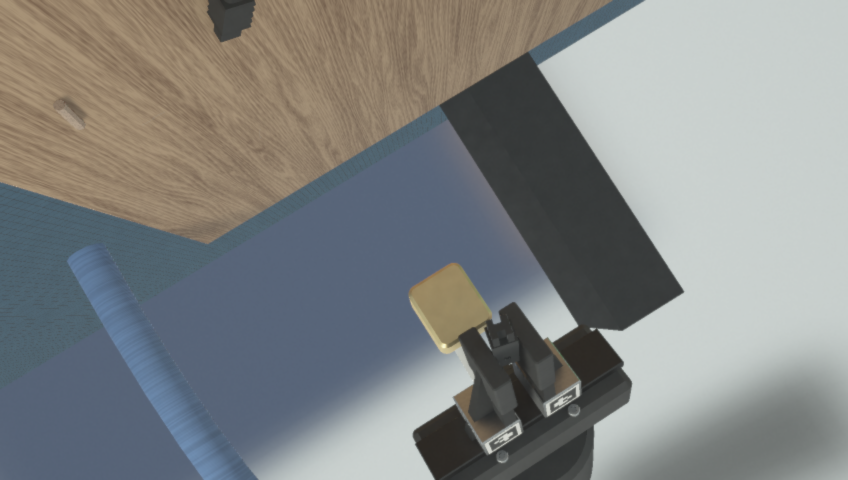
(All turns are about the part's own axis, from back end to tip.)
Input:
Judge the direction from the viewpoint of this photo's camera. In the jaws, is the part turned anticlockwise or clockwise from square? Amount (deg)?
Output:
14° clockwise
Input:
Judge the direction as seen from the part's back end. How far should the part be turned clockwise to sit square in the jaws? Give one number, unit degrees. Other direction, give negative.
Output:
14
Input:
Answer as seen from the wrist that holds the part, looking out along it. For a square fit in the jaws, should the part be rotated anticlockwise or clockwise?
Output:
clockwise
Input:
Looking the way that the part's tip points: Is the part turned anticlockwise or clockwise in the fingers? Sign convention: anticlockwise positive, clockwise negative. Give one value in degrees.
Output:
14
